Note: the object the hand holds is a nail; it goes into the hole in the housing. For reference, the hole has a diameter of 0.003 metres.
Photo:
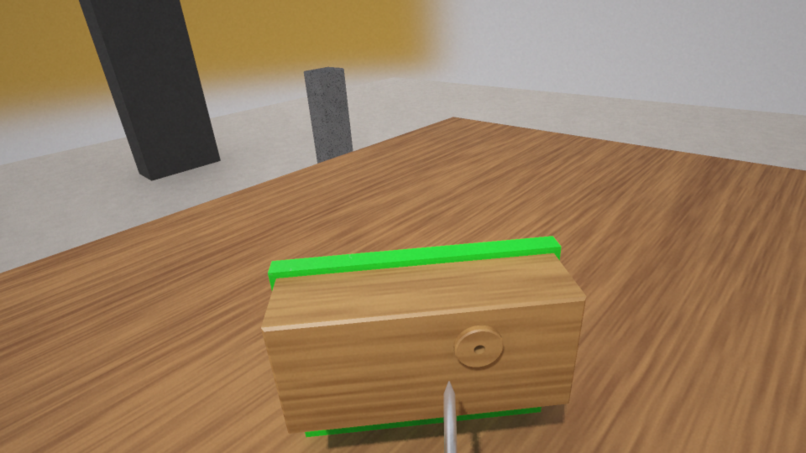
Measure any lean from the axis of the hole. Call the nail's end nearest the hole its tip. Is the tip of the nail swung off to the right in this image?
Yes.
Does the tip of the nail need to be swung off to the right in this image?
No.
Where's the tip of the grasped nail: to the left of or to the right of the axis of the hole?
Left
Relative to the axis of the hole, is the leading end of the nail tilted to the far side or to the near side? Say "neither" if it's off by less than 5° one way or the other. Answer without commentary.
neither
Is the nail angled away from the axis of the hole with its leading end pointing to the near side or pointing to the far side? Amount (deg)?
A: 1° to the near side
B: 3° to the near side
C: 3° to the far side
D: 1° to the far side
C
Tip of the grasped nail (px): (449, 381)
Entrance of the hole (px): (479, 349)
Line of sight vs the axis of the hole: 45°
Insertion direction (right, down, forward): [-0.08, -0.45, 0.89]
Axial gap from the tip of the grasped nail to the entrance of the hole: 8.8 mm
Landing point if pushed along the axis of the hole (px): (443, 355)
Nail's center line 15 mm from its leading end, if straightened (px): (461, 437)
